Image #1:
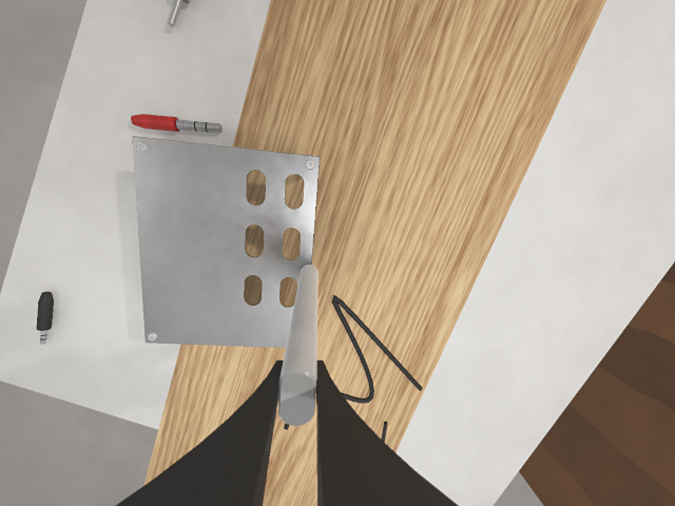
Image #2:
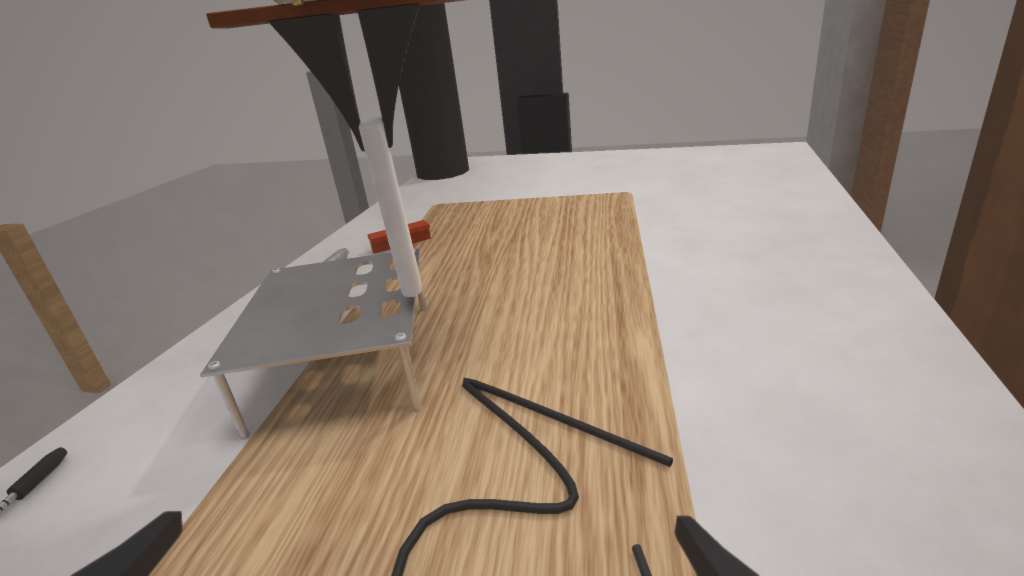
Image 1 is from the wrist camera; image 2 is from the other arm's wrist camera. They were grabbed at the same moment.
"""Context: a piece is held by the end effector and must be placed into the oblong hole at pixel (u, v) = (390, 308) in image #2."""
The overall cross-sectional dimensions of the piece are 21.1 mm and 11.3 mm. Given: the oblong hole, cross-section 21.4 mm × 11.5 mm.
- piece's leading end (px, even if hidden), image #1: (309, 279)
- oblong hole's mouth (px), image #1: (288, 292)
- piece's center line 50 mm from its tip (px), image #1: (305, 319)
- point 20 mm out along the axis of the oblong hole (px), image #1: (285, 304)
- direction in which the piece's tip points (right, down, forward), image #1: [-0.06, -0.28, 0.96]
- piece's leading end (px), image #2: (412, 288)
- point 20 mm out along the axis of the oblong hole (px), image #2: (382, 276)
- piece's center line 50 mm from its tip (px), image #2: (392, 209)
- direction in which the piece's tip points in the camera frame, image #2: [0.12, 0.85, 0.52]
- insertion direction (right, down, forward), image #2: [0.11, 0.88, 0.46]
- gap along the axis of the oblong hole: 0.5 cm
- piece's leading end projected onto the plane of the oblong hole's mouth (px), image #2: (413, 295)
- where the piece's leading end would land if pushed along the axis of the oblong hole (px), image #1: (309, 277)

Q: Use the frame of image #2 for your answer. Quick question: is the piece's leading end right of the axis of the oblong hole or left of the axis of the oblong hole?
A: right

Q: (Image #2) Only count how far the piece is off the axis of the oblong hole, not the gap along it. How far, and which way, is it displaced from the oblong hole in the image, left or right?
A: 15 mm right

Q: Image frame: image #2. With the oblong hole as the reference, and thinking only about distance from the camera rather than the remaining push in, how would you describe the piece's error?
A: Further from the camera than the target

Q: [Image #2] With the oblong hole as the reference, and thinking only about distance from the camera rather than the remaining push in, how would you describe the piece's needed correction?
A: Closer to the camera

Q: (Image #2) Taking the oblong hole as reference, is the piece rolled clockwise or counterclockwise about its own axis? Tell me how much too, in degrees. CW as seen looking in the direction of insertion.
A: counterclockwise, 1°

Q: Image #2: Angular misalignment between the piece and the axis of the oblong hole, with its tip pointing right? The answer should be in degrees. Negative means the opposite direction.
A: 2

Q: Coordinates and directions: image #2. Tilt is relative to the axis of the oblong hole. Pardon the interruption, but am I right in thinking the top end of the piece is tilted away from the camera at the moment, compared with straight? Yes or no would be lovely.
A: No

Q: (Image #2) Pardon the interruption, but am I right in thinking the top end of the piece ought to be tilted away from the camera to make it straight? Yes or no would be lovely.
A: Yes

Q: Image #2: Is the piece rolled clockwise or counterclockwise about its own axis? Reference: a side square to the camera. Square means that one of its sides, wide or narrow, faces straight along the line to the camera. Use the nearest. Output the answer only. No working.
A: clockwise
